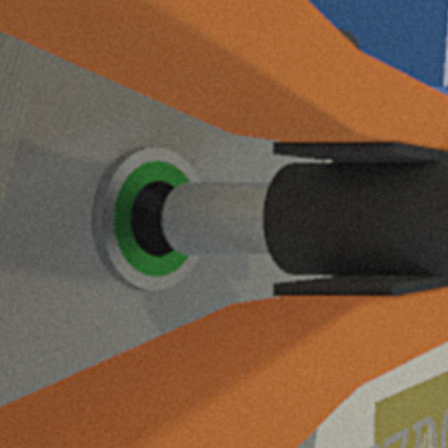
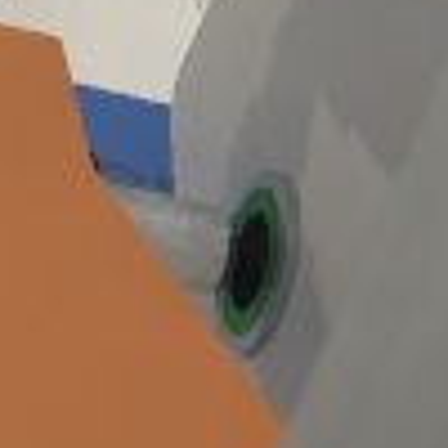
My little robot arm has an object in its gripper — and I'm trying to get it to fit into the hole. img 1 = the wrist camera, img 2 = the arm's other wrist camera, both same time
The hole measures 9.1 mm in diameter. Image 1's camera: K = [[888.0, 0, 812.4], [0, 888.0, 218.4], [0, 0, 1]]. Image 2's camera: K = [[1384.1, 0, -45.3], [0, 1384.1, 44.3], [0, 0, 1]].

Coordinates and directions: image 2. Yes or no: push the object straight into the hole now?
Yes. It's lined up and straight, so push it straight in.
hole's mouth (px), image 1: (159, 218)
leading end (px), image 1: (178, 218)
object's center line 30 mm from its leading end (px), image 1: (433, 218)
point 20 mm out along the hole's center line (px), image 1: (328, 220)
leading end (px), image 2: (225, 256)
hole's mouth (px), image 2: (249, 261)
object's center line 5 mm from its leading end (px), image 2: (172, 244)
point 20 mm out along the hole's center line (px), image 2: (37, 213)
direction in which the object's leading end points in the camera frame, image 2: [0.97, 0.22, 0.10]
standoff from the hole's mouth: 2.3 mm
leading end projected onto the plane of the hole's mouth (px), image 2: (249, 261)
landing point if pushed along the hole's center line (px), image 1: (159, 218)
